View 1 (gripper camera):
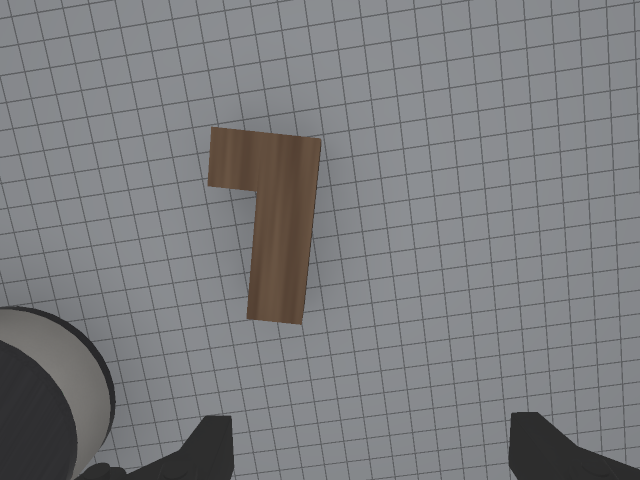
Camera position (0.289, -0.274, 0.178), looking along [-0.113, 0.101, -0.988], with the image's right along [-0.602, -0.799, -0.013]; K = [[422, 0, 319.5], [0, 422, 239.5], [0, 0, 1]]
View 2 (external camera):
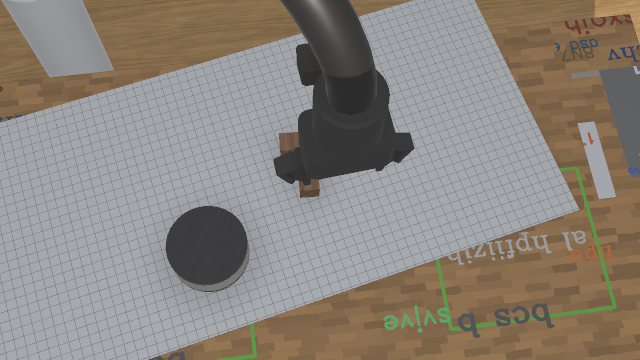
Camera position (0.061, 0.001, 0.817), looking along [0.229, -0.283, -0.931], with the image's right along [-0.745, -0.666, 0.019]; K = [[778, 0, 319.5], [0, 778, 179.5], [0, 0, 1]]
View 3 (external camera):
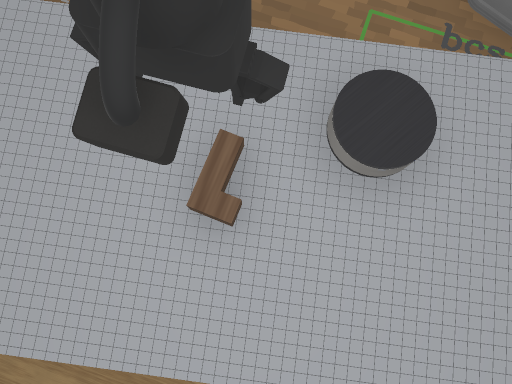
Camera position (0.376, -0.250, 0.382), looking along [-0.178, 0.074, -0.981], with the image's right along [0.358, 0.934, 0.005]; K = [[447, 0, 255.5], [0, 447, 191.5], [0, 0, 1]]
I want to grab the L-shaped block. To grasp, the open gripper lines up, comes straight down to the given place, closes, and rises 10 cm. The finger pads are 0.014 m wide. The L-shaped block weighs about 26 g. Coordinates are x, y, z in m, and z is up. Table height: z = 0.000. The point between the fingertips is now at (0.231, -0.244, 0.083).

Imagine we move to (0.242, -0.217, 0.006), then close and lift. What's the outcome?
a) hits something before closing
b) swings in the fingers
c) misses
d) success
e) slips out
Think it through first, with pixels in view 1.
Open fingertips: (208, 344) and (365, 342)
Their height above the table: 0.006 m
Way in: clear.
Between the pads: nothing. They close 0.007 m to the side of it.
Answer: c
